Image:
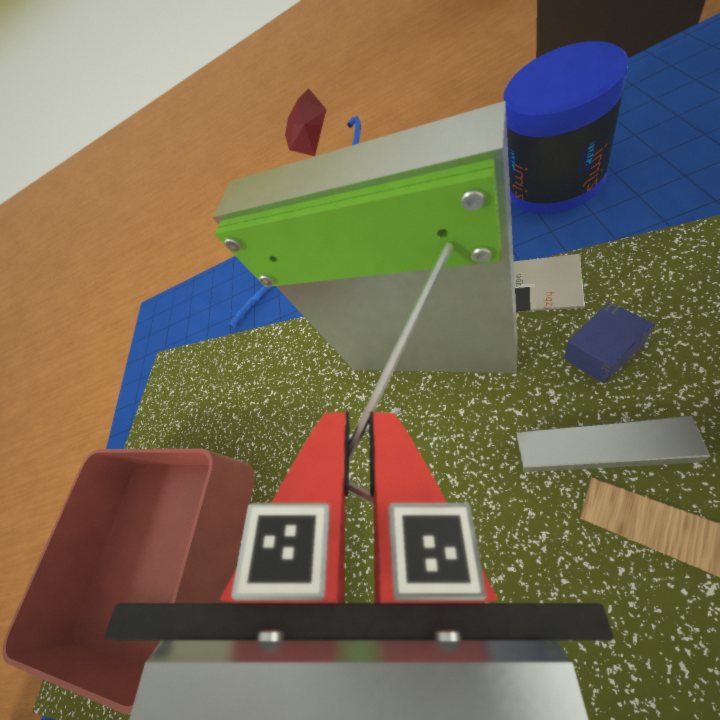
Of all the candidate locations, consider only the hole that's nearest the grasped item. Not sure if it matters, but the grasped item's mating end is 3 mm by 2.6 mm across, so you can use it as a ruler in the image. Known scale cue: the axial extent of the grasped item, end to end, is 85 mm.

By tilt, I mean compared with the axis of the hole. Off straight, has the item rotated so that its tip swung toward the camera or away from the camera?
Toward the camera
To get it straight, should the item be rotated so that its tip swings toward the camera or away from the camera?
Away from the camera
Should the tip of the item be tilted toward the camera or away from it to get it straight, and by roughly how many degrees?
Away from the camera, 15.6°
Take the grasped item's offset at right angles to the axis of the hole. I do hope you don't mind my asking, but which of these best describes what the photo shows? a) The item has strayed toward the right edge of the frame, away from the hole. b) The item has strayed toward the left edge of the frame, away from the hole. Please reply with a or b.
a
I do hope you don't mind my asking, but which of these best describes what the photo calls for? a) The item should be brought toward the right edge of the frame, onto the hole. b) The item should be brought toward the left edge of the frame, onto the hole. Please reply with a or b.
b
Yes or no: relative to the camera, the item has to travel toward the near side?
Yes
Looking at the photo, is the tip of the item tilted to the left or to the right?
To the right.
